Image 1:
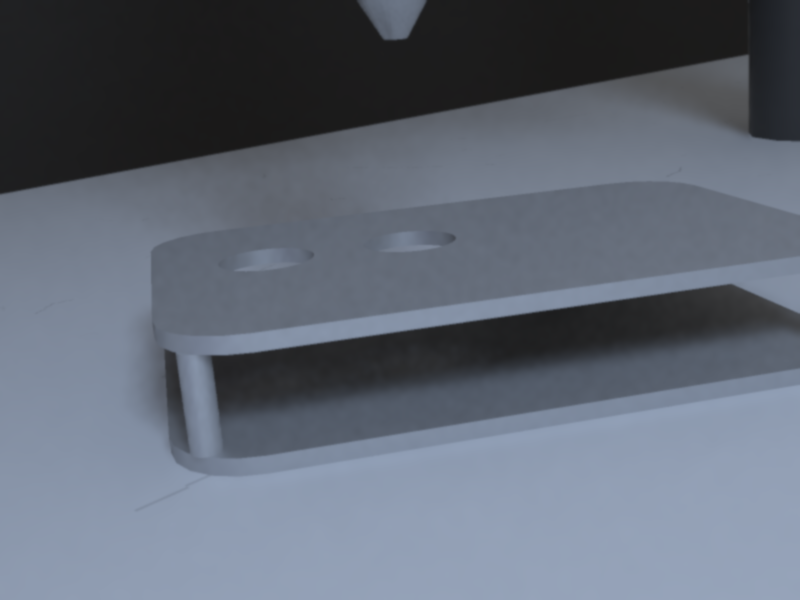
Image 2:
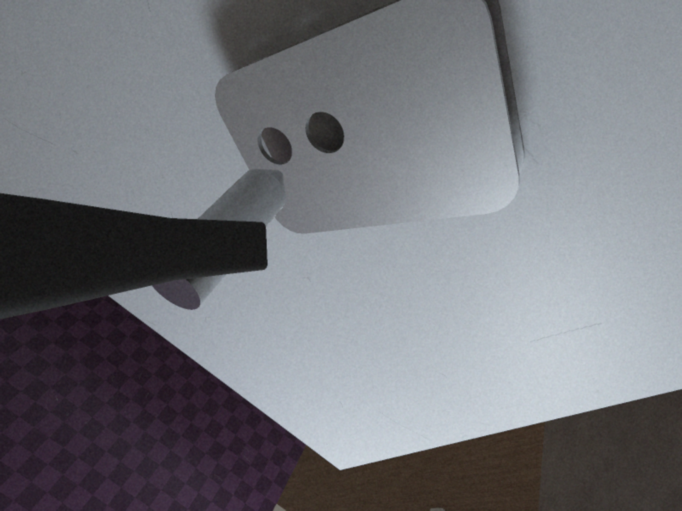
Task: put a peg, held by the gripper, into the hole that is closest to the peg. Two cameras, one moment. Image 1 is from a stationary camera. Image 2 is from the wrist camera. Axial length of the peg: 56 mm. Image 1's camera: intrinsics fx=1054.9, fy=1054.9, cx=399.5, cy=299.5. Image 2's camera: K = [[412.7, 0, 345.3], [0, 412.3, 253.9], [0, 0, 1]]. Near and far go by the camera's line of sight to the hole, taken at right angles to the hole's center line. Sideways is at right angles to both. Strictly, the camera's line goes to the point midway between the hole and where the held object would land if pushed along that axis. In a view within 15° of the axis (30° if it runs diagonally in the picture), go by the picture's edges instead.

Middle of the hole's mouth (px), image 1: (409, 241)
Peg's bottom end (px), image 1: (395, 38)
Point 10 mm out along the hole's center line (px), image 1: (405, 189)
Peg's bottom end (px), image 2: (278, 175)
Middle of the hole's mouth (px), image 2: (324, 133)
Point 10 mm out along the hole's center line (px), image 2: (313, 143)
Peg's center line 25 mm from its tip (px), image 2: (239, 217)
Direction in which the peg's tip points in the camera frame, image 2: [0.37, -0.64, 0.67]
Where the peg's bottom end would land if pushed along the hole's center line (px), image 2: (325, 132)
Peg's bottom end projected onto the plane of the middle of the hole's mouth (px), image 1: (411, 240)

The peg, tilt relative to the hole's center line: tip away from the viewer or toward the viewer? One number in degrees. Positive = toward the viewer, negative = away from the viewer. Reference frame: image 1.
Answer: -3

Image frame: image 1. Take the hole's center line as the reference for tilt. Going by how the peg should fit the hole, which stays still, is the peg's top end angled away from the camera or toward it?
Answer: The top end is angled 3 degrees toward the camera.

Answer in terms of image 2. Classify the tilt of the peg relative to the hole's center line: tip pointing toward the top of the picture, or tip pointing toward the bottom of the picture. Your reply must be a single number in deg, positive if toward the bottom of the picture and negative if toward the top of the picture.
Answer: -3

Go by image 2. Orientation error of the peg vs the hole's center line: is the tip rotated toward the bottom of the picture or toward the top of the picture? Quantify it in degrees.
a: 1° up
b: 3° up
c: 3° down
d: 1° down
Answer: b
